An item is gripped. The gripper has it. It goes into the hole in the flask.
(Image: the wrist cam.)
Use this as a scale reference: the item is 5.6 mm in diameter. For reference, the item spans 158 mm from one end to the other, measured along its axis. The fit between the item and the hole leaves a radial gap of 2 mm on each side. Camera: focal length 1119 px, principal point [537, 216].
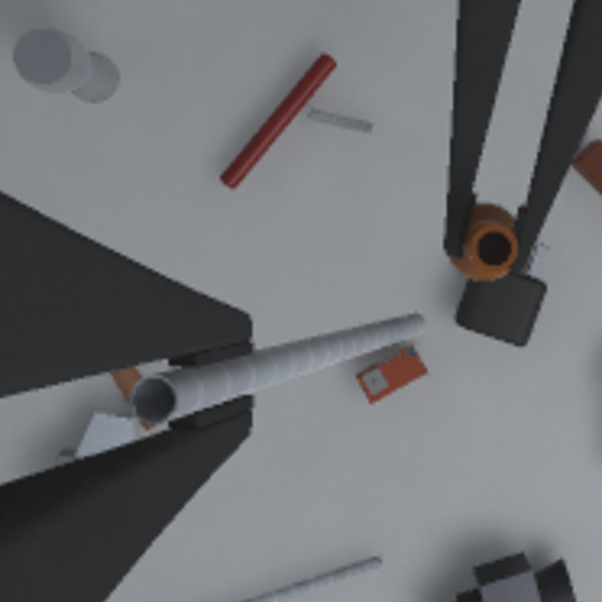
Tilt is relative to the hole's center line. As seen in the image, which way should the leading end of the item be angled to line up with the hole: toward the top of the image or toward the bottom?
top
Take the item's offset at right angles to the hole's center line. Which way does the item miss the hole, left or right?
left
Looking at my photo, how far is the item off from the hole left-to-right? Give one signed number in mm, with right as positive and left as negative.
-21.7 mm
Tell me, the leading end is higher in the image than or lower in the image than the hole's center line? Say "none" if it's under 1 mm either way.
Lower
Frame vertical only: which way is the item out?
Toward the bottom
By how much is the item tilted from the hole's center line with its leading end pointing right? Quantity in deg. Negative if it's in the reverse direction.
+10.7
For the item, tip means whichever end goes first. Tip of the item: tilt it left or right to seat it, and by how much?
Left by 10.7°
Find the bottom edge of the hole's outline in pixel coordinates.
[494, 265]
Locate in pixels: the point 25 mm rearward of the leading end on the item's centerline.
[395, 329]
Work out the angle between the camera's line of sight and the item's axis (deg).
11.2
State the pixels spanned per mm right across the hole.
3.6
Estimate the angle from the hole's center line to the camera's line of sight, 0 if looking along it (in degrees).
4.8
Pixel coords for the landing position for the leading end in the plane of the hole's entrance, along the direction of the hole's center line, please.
[415, 313]
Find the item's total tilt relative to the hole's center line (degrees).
11.2
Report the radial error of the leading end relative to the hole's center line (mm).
28.2
